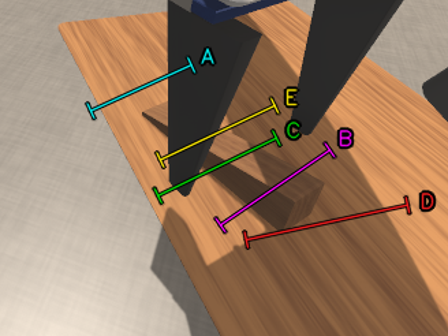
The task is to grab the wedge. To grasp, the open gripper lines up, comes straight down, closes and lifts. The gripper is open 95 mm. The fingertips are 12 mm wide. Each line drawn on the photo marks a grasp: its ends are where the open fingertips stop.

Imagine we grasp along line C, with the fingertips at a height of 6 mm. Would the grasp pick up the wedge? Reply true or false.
true
